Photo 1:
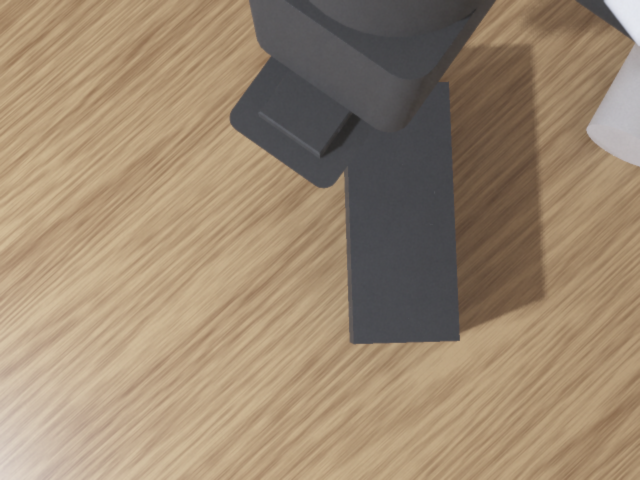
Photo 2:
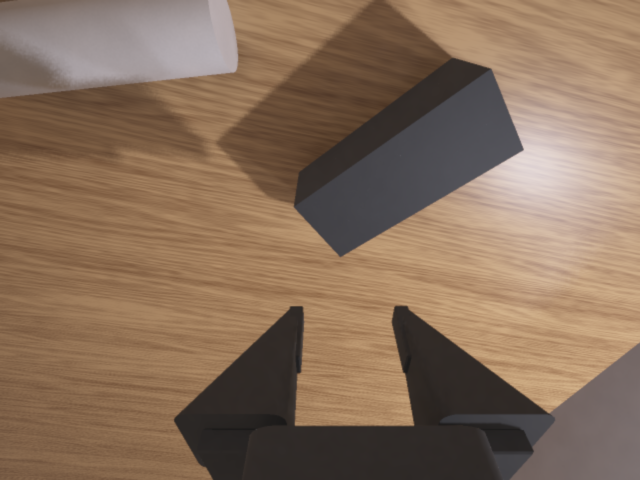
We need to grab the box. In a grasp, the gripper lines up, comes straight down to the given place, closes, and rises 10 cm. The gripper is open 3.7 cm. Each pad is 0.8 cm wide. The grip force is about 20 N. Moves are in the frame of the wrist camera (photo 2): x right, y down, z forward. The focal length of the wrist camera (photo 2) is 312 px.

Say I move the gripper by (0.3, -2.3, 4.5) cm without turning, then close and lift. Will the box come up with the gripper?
No.
